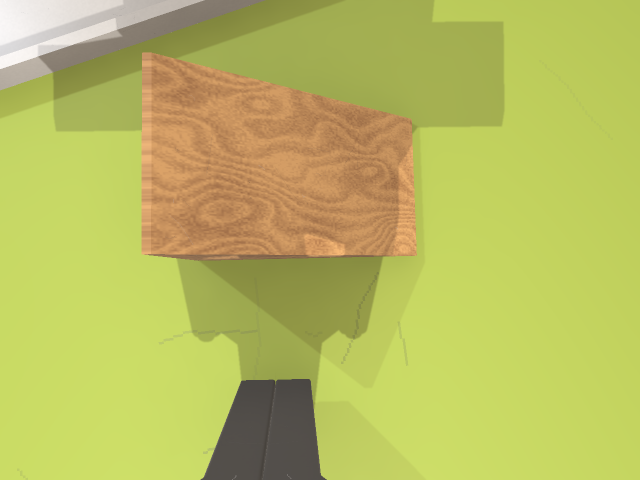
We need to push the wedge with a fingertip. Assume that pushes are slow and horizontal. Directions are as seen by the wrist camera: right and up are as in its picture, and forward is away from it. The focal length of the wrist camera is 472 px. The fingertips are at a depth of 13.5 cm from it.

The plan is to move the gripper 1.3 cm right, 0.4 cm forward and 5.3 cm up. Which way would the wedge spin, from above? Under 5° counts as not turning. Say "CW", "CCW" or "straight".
CCW

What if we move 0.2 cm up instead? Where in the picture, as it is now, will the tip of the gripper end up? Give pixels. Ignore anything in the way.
[276, 410]

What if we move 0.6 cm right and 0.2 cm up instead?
[296, 409]

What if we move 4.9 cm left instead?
[106, 416]
